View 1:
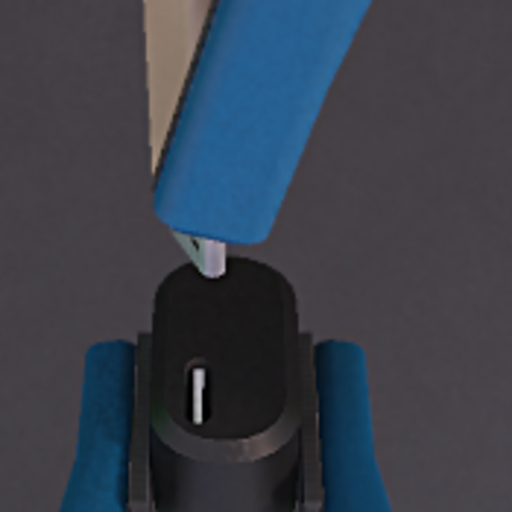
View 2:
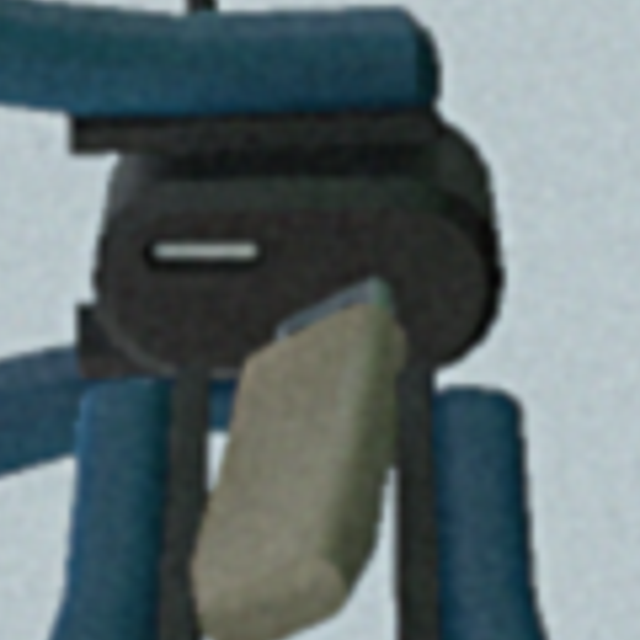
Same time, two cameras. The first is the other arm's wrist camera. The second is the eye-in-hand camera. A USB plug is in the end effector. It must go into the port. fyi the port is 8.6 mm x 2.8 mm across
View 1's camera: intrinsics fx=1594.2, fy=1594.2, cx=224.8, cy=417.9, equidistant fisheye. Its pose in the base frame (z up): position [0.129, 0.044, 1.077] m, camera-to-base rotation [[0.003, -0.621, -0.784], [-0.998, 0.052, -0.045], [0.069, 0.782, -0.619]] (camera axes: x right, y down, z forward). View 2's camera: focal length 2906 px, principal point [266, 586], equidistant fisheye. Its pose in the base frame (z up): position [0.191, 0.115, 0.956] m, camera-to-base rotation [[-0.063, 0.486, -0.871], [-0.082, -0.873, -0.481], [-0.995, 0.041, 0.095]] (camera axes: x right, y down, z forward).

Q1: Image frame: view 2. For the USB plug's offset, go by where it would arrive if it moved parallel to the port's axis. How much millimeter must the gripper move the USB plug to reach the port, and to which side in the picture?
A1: 9 mm to the left
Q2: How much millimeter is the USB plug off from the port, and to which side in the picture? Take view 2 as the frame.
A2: 9 mm to the right
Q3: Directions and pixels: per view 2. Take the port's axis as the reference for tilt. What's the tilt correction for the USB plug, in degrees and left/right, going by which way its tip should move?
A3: 4.8° left
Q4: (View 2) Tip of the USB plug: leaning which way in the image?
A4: Right
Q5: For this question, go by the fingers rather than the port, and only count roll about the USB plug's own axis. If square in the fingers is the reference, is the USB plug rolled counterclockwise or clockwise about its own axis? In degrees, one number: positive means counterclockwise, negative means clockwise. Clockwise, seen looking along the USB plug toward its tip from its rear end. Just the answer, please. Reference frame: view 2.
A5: 30.9
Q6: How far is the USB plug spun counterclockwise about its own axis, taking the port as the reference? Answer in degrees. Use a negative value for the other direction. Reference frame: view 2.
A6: 29.8
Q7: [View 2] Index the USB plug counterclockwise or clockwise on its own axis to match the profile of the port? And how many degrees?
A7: 29.8 degrees clockwise
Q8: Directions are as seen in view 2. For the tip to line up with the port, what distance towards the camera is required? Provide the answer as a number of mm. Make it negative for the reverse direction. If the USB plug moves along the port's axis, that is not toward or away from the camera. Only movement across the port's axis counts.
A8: -1
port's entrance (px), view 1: [198, 390]
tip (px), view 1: [198, 249]
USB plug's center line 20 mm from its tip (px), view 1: [194, 97]
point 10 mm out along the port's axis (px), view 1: [197, 318]
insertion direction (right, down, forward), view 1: [0.00, 0.65, 0.76]
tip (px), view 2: [335, 315]
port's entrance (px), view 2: [204, 255]
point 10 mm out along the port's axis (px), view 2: [198, 313]
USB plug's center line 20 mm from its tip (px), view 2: [307, 450]
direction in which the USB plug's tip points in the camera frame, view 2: [0.10, -0.48, 0.87]
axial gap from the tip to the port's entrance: 10 mm
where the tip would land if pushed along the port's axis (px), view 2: [335, 254]
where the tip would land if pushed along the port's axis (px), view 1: [199, 324]
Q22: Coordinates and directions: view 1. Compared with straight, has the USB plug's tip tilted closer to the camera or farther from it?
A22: Farther from the camera.
